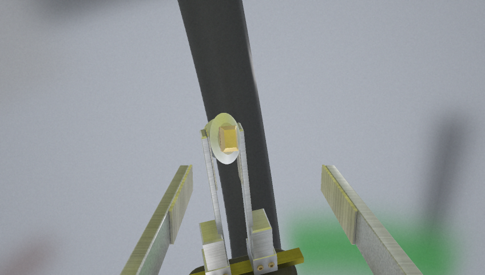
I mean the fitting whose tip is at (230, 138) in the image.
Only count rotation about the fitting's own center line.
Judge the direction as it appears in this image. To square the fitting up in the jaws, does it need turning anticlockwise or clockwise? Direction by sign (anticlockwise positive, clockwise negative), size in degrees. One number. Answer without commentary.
6.0
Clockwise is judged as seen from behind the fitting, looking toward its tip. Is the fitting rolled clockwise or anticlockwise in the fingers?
Anticlockwise
